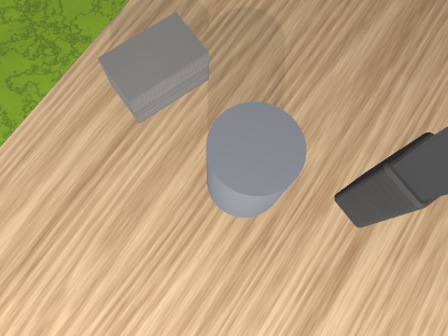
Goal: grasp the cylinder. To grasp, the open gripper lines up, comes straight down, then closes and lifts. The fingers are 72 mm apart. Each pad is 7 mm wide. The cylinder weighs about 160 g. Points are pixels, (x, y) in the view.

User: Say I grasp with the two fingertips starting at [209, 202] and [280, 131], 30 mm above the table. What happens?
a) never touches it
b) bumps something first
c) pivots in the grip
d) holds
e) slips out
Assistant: d
